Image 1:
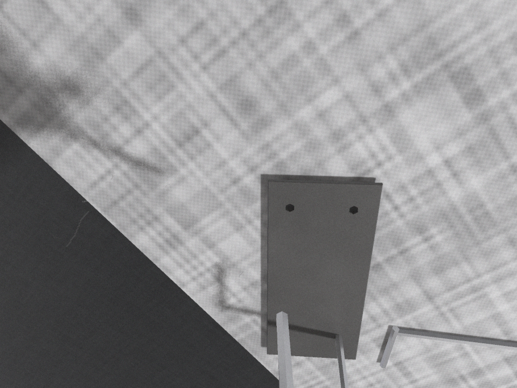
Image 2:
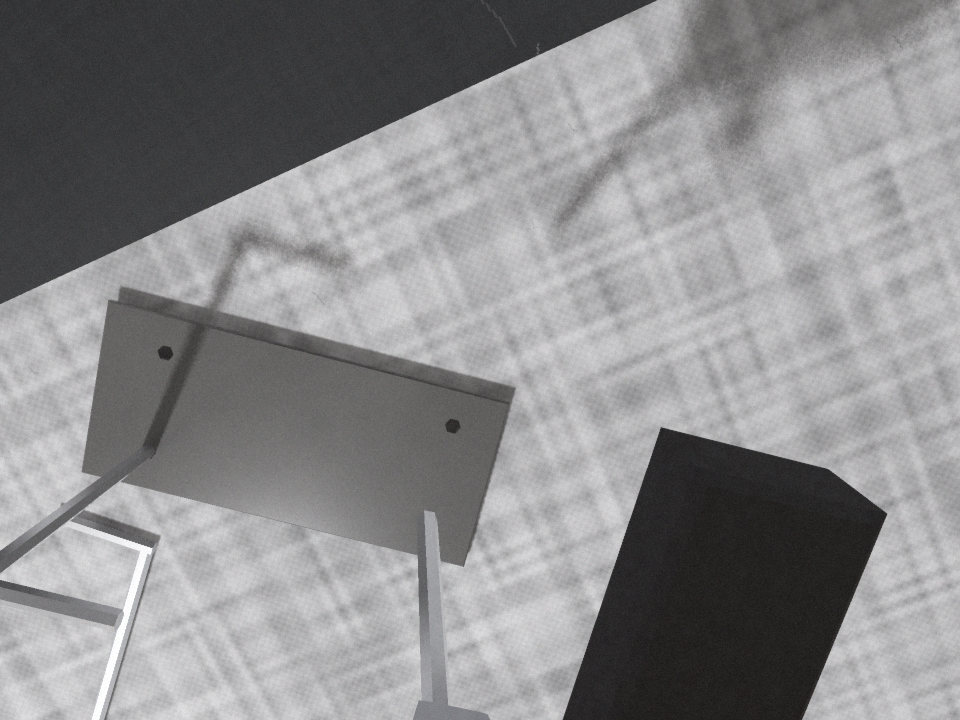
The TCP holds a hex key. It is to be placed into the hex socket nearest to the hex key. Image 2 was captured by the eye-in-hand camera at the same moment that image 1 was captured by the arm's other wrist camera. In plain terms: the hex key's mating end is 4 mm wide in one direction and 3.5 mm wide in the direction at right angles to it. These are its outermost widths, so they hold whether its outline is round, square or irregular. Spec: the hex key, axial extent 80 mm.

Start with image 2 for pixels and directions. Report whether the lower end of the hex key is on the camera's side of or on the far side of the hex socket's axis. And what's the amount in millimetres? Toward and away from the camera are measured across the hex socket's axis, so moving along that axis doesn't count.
1.8 mm to the camera's side

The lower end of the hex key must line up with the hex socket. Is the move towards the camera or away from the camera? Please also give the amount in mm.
1.8 mm away

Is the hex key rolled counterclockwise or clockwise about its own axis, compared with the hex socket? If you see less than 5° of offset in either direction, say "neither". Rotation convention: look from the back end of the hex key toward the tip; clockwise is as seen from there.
neither

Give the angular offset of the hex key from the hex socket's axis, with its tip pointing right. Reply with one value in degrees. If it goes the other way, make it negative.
-7.1

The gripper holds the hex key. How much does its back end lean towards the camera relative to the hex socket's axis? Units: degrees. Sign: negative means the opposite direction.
-4.4

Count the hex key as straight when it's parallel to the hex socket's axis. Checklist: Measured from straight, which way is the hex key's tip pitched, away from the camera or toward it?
The tip is pitched 4.4° toward the camera.
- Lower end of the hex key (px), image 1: (281, 316)
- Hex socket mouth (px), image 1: (289, 207)
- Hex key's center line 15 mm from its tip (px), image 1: (284, 349)
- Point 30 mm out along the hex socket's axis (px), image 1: (288, 246)
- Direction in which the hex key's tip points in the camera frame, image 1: [0.01, -0.36, 0.93]
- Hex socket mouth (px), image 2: (452, 426)
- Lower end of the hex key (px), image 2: (427, 518)
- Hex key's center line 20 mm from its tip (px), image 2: (430, 580)
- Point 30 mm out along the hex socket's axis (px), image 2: (446, 464)
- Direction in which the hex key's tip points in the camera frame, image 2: [-0.09, -0.31, 0.95]
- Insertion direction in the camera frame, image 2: [0.02, -0.21, 0.98]
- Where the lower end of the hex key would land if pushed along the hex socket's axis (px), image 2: (447, 418)
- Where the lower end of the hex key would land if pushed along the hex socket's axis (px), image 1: (286, 211)
